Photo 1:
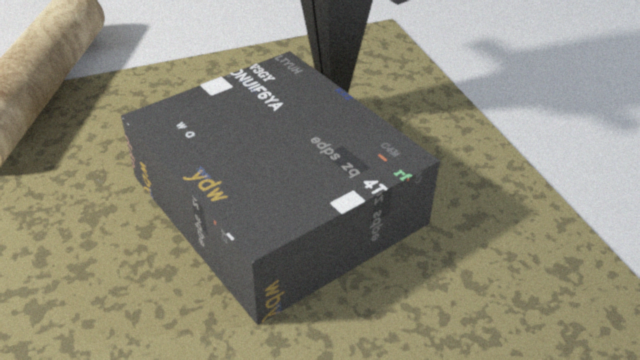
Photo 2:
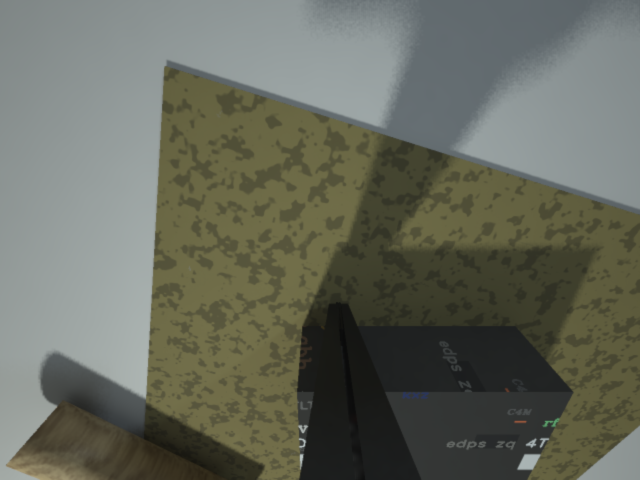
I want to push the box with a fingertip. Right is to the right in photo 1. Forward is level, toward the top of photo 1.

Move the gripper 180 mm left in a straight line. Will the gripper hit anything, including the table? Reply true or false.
true
